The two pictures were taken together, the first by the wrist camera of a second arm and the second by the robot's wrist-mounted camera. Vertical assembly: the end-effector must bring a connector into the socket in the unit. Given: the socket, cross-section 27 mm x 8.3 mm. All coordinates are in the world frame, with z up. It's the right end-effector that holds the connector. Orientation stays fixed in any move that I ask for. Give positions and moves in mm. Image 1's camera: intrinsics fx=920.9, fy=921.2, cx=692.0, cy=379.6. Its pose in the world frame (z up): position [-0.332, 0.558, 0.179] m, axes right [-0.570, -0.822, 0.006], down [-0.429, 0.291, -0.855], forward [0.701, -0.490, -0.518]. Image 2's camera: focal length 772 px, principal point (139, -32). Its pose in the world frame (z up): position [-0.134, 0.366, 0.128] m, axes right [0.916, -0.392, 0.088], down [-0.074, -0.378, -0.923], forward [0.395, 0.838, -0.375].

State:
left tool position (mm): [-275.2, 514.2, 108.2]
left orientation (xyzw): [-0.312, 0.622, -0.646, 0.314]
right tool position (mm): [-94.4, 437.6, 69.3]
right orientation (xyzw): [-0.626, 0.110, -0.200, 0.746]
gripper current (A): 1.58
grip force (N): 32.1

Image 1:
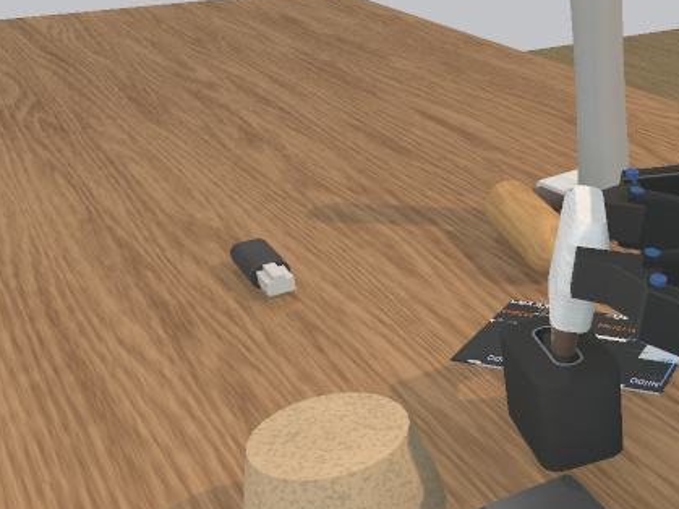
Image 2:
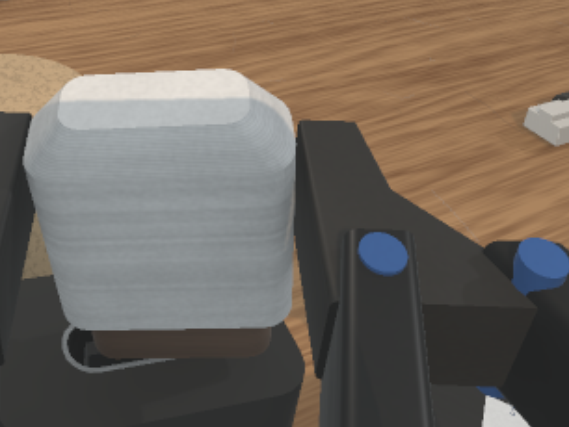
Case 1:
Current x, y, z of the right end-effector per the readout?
[-94.4, 437.6, 69.3]
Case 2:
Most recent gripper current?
1.58 A
